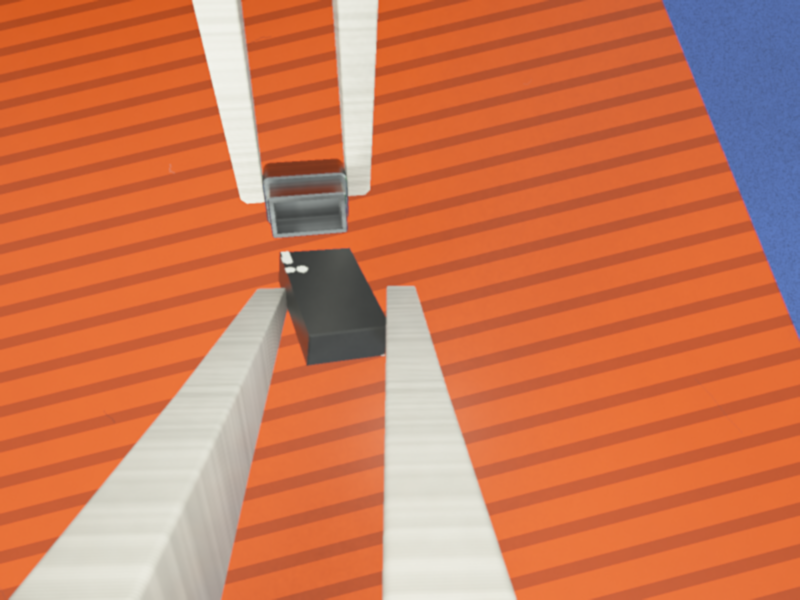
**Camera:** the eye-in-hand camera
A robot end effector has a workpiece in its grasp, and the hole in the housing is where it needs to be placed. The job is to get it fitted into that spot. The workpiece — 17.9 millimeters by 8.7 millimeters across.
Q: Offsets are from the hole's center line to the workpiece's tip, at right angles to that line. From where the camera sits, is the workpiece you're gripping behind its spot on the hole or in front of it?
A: Behind
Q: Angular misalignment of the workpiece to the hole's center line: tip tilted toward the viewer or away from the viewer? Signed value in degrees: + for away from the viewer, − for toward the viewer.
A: -5.6
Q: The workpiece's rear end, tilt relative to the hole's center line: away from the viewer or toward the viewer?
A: Away
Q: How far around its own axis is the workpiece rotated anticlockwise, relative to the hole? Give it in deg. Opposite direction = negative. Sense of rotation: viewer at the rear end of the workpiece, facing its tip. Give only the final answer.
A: -7.5
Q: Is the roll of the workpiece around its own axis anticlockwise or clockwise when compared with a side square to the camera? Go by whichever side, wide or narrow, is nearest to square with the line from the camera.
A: Clockwise
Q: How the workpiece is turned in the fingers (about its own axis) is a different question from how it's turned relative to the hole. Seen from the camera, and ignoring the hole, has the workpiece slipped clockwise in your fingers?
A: Yes
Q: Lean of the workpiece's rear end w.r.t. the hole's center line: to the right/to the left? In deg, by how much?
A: Right, 9.6 degrees
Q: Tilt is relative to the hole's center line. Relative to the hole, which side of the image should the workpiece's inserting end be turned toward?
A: Right
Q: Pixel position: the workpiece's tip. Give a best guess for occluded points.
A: (313, 263)
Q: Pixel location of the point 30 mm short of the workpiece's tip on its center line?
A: (346, 339)
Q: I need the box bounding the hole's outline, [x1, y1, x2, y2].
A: [273, 197, 342, 234]
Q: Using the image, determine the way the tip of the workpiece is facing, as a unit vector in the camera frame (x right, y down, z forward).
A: [-0.34, -0.59, 0.73]
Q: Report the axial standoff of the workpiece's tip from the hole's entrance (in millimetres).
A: 23.5 mm
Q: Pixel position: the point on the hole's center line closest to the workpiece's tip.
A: (313, 256)
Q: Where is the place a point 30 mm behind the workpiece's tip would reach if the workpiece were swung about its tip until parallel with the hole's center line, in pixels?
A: (322, 333)
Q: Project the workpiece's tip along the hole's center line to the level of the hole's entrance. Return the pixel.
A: (309, 223)
